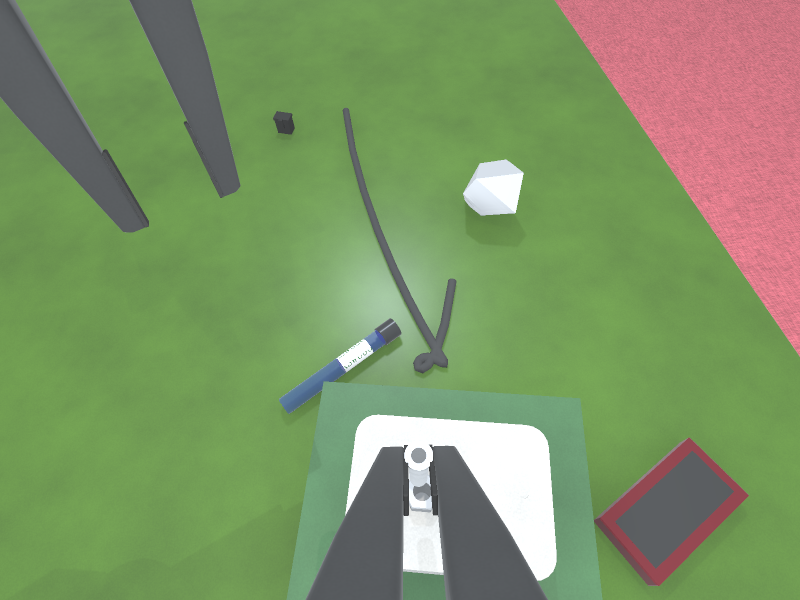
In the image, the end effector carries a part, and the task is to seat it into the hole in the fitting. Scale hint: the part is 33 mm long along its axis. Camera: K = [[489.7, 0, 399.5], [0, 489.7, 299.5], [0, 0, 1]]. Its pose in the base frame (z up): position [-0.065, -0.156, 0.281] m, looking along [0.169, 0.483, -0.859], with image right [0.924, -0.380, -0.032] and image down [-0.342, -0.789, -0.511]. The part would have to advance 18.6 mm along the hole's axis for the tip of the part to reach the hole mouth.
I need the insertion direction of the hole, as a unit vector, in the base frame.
[0.00, 0.00, -1.00]
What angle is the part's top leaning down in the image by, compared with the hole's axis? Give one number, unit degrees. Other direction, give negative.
0.0
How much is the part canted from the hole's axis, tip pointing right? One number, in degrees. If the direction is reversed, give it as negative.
-0.1
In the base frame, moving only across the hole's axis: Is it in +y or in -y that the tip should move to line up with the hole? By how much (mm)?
-y, 2.0 mm
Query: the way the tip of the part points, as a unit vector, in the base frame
[0.00, 0.00, -1.00]
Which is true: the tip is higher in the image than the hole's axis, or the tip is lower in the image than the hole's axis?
higher
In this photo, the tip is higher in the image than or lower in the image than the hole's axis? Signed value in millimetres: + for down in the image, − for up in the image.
-1.6
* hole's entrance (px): [422, 491]
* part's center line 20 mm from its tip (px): [418, 464]
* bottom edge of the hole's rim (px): [422, 501]
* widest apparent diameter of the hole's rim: 20 px
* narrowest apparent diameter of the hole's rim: 18 px
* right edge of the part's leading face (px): [427, 477]
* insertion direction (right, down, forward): [0.03, 0.51, 0.86]
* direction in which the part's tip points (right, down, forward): [0.03, 0.51, 0.86]
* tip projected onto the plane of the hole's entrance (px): [418, 486]
